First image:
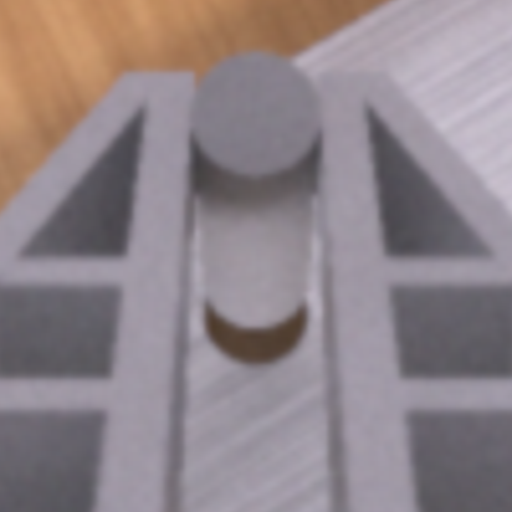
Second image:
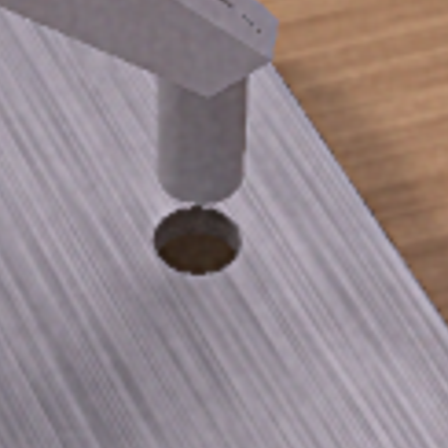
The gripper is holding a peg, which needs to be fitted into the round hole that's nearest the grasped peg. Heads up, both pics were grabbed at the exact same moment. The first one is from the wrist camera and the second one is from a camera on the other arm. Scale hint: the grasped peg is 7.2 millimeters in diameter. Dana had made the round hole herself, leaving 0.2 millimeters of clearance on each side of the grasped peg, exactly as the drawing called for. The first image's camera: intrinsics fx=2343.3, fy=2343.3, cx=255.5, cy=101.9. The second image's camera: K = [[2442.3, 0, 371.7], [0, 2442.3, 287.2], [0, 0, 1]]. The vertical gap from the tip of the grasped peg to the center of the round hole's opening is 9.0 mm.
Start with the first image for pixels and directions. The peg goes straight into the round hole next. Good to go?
Yes. It's lined up and straight, so slide it straight in.
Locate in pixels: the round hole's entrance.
[255, 313]
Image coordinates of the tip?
[255, 275]
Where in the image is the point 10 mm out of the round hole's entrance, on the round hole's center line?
[255, 271]
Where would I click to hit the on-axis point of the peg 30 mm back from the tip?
[255, 115]
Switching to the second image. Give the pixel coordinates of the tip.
[199, 171]
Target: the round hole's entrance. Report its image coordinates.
[197, 240]
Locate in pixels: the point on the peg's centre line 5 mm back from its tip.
[201, 130]
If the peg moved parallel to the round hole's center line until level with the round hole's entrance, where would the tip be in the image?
[197, 240]
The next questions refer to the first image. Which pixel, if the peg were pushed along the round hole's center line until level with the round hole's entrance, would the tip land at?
[255, 312]
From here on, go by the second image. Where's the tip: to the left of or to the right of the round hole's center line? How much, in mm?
0.0 mm
